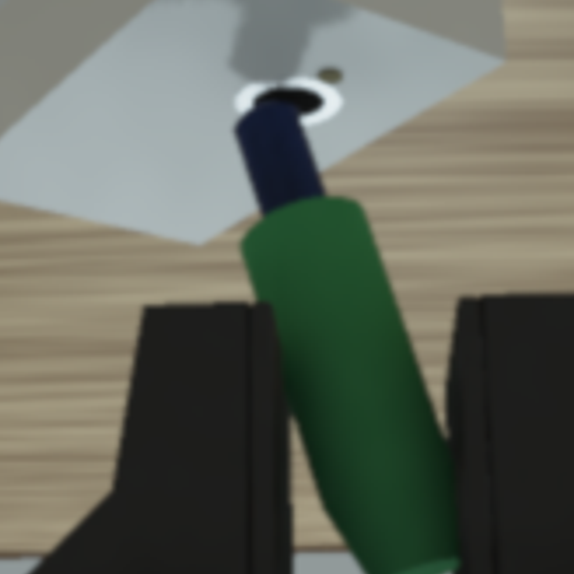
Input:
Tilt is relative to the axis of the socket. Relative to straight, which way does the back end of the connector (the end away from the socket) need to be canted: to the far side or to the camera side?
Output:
Far side
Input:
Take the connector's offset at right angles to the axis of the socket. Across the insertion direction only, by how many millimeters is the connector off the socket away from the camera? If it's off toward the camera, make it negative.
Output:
-2 mm
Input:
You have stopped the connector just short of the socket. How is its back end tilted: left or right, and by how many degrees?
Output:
Right, 16°
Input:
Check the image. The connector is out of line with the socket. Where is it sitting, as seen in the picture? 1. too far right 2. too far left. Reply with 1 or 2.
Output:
2
